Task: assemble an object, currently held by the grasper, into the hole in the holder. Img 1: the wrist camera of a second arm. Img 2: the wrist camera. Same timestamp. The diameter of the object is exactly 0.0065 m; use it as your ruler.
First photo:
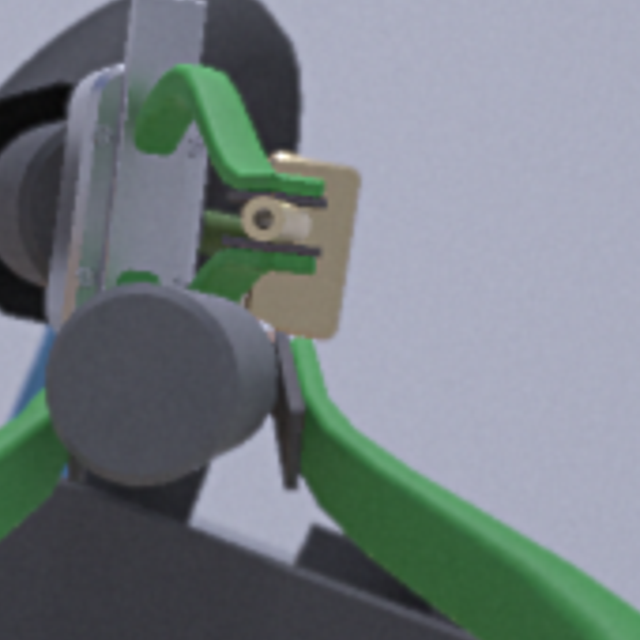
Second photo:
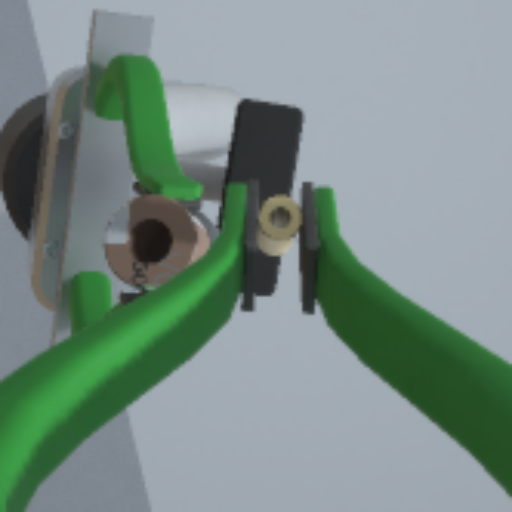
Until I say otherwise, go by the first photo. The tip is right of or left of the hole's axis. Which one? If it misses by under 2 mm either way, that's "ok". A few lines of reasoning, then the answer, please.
Tip at (263, 218), hole at (231, 370)
Gap along the axis ≈ 3.5 mm
Pushed straight in, it lands at (260, 216)
Its miss has a component of 29.3 px right
Scale that way ≈ 6.91 px/mm
Offset = 29.3 / 6.91 = 4.2 mm
Final answer: right
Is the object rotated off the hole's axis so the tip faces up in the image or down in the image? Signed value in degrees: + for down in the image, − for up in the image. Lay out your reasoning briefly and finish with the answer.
Tip at (263, 218)
30 mm back along its center line: (290, 224)
If it were straight, that would be at (287, 235)
The difference has a component of 10.9 px up in the image
At about 5.86 px/mm, that's 10.9 / 5.86 = 1.9 mm
Its tail end leans asin(1.9 / 30) = 4° that way, so its tip points down in the image
Final answer: 4
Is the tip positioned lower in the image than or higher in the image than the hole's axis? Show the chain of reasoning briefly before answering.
Tip at (263, 218), hole at (231, 370)
Gap along the axis ≈ 3.5 mm
Pushed straight in, it lands at (260, 216)
Its miss has a component of 154.3 px up in the image
Scale that way ≈ 7.01 px/mm
Offset = 154.3 / 7.01 = 22.0 mm
Final answer: higher
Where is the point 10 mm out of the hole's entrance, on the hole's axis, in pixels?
(242, 369)
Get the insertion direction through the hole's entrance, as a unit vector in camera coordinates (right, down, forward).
[-0.19, -0.13, -0.97]
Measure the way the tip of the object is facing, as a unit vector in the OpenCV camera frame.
[-0.21, -0.06, -0.98]
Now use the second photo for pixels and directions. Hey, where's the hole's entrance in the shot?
(150, 241)
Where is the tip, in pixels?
(274, 237)
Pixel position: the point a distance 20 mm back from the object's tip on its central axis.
(278, 225)
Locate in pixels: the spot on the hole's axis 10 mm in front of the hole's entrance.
(141, 236)
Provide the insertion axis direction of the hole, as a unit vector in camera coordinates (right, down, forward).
[0.02, 0.27, 0.96]
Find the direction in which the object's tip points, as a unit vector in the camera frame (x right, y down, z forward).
[-0.04, 0.28, 0.96]
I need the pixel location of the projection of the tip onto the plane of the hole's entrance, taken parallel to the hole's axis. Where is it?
(275, 238)
